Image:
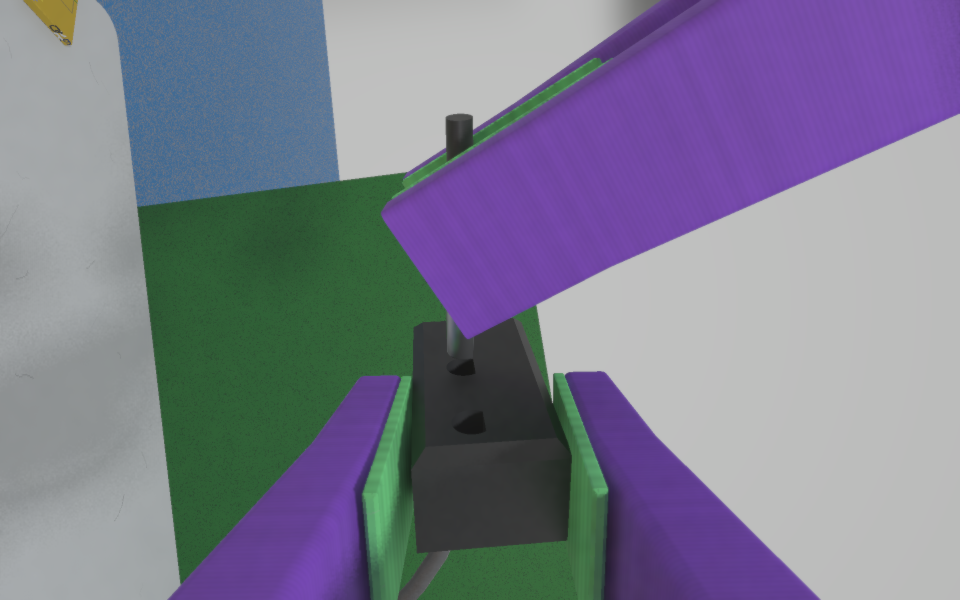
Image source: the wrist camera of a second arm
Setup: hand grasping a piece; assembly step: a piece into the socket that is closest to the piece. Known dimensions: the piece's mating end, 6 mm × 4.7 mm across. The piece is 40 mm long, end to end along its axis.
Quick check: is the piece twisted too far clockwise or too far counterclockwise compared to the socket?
clockwise

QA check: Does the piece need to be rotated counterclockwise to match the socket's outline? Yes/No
Yes
